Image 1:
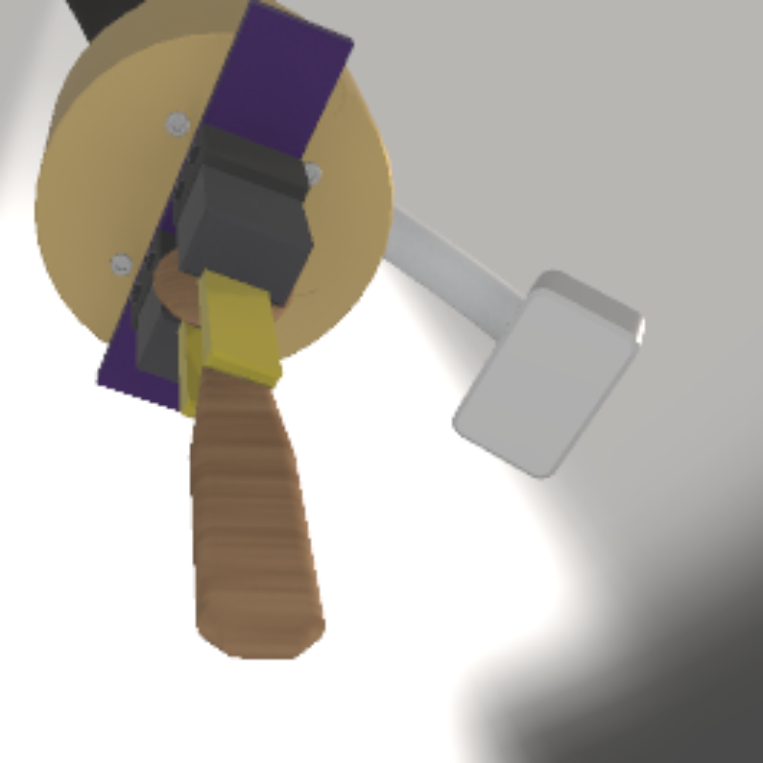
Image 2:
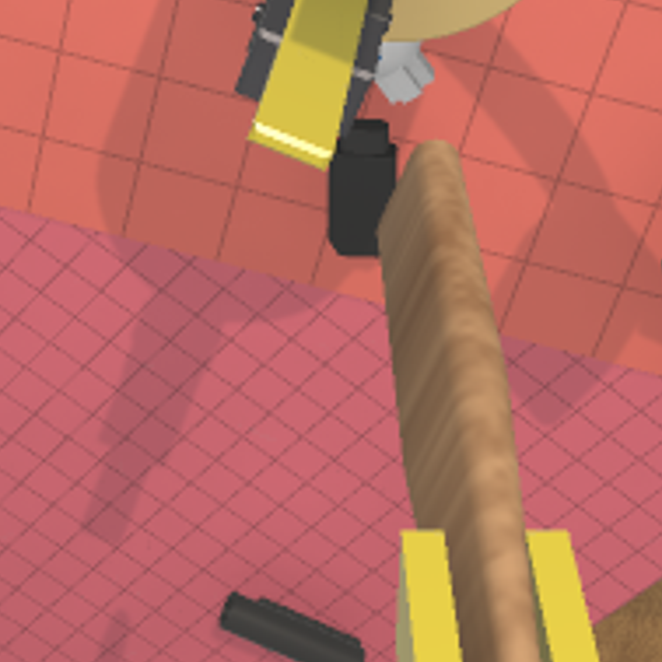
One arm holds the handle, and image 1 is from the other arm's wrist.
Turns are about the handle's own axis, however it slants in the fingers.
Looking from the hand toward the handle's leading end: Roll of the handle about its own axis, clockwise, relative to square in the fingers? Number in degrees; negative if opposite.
19
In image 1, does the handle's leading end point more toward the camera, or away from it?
Toward
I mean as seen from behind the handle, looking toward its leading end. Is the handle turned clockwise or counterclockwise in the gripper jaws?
Clockwise
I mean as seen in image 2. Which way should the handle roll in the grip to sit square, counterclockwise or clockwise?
Counterclockwise
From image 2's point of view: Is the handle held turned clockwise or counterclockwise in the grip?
Clockwise
